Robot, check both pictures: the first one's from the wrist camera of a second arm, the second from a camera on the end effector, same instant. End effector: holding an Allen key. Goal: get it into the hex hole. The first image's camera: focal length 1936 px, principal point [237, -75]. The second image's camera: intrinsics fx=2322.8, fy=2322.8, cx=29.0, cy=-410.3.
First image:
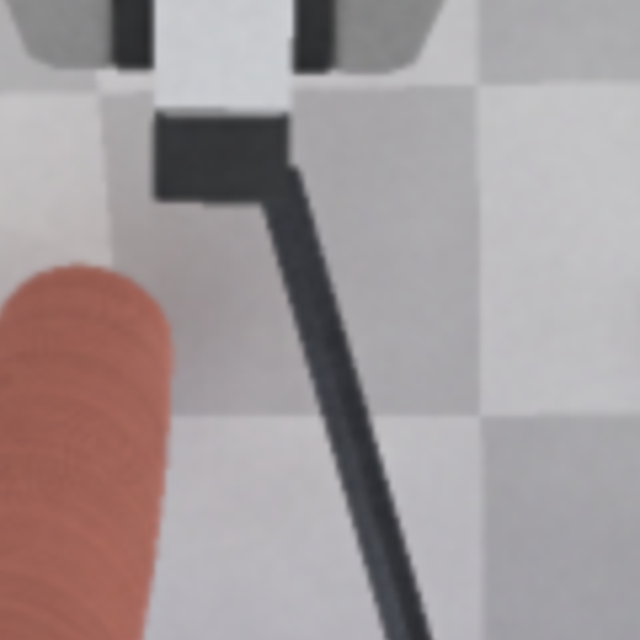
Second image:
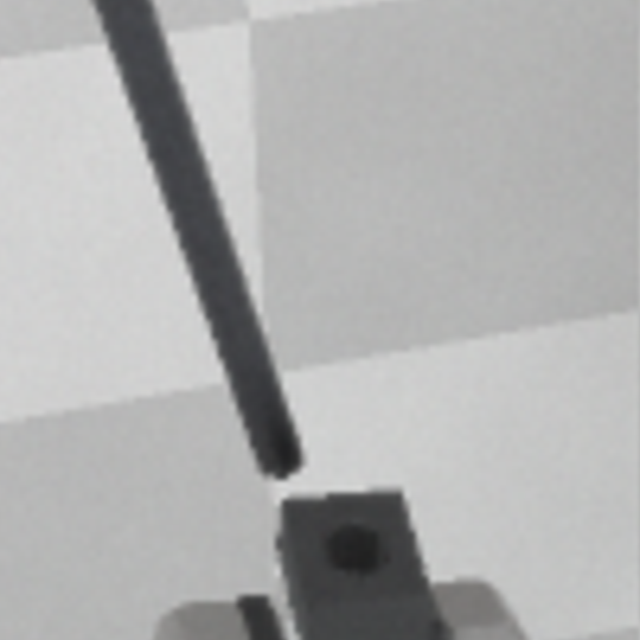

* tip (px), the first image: [276, 173]
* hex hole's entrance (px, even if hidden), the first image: [220, 188]
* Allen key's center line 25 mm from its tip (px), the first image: [382, 545]
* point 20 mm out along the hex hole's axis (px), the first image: [215, 513]
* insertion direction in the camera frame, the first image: [0.02, -0.99, -0.10]
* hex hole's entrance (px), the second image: [357, 546]
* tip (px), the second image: [281, 460]
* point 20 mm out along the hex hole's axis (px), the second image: [388, 316]
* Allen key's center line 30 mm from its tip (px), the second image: [170, 139]
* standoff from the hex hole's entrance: 0 mm
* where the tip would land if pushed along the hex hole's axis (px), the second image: [281, 465]
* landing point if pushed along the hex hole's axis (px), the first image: [276, 165]
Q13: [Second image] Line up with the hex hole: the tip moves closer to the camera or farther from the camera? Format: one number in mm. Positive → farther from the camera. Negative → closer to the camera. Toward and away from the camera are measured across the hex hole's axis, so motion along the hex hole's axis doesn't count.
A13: -5
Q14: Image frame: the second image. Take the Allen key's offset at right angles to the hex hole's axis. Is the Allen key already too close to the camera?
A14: No
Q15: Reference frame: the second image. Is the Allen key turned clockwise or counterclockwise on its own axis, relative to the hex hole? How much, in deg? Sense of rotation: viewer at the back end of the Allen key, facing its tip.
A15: Unclear from this view: probably between 24° clockwise and 9° counterclockwise. I'd look again from closer, or from another side.
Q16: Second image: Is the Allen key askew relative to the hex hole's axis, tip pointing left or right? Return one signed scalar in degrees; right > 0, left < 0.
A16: 16
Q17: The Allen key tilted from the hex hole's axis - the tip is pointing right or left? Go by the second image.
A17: right
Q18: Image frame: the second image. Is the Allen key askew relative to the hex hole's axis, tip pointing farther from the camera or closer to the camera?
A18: farther
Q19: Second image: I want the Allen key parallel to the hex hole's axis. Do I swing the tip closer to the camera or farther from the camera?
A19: closer
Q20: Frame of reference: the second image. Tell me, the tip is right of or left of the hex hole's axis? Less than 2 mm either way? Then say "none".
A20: left
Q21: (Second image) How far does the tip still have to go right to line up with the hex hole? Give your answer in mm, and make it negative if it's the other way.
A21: 5
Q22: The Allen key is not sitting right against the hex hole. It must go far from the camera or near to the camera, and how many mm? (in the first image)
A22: Near to the camera, by 6 mm.
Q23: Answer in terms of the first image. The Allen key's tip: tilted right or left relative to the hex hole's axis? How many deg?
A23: left, 17°
